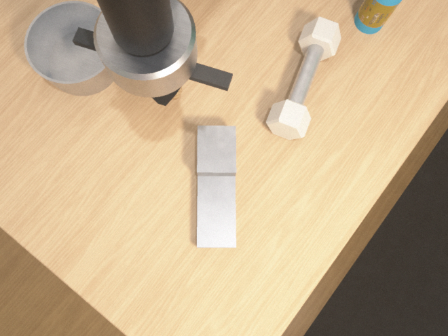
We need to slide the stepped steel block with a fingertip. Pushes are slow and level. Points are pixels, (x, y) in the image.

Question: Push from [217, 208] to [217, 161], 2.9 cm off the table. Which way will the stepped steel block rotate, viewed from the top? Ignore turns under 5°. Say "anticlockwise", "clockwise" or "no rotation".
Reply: no rotation
